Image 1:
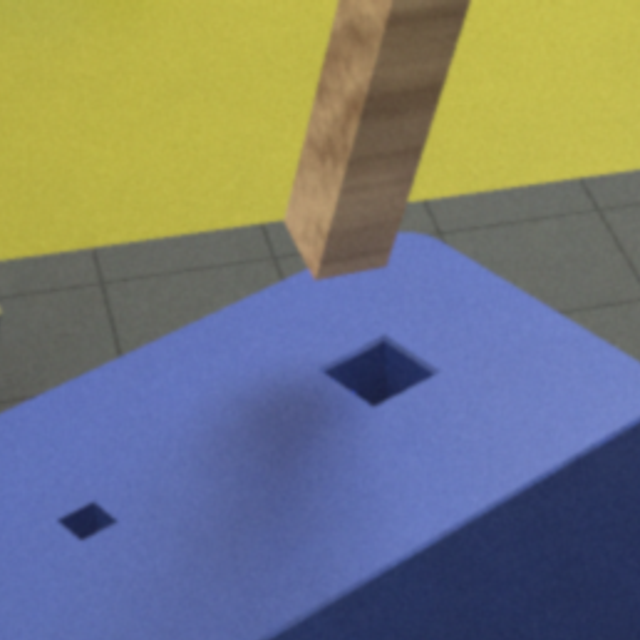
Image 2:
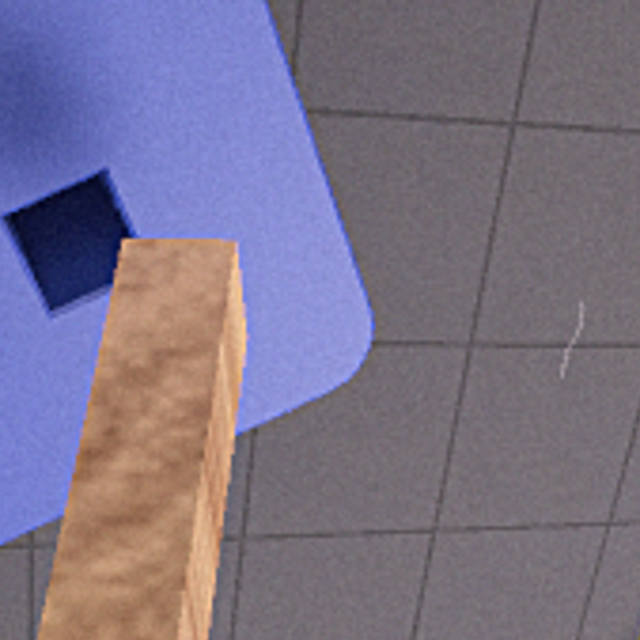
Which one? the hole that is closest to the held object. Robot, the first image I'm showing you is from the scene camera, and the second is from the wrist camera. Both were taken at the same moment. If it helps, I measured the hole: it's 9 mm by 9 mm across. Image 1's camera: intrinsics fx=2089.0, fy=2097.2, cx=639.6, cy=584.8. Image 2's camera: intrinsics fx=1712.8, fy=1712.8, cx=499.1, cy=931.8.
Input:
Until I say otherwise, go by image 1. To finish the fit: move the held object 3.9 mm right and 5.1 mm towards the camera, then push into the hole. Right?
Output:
Not yet. Swing the held object's back end 13° left and 18° away from the camera, pivoting on its leading end. Roll it 15° counterclockwise, as seen from its back end. Then make that move, and push it straight in.
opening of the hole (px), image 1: (379, 370)
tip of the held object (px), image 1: (335, 245)
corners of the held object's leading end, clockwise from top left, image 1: (283, 222), (355, 209), (386, 268), (314, 282)
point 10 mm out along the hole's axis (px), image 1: (374, 295)
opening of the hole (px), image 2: (77, 245)
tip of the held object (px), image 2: (187, 286)
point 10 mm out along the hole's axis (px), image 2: (104, 300)
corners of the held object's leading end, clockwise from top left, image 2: (123, 235), (236, 237), (247, 335), (140, 333)
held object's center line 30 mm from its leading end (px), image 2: (143, 542)
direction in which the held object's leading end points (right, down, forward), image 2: [-0.01, -0.81, 0.59]
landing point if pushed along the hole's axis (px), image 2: (146, 213)
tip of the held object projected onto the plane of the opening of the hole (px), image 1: (342, 346)
